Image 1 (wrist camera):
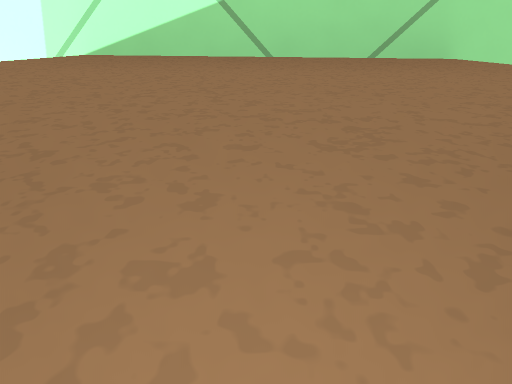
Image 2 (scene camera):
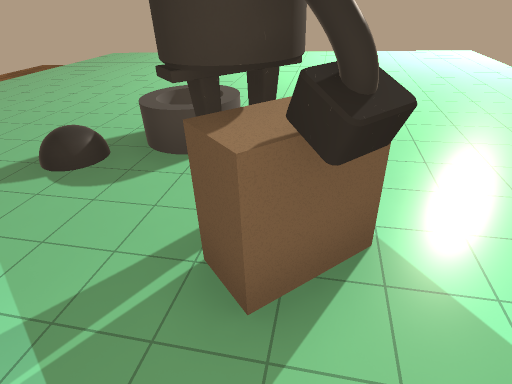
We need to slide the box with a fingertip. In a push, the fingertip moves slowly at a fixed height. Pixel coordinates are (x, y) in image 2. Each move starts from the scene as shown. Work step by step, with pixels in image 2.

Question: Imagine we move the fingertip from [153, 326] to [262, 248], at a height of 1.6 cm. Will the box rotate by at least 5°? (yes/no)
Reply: Center of mass: [290, 191]
Looking along the push, its line passes 0.2 cm left of the center of mass.
That leaves almost no lever to turn it.
Answer: no

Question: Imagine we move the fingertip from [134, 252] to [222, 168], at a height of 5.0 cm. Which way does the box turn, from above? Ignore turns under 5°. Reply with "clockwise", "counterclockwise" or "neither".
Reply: Center of mass: [290, 191]
Looking along the push, its line passes 4.5 cm left of the center of mass.
Pushing on the left turns it clockwise.
Answer: clockwise
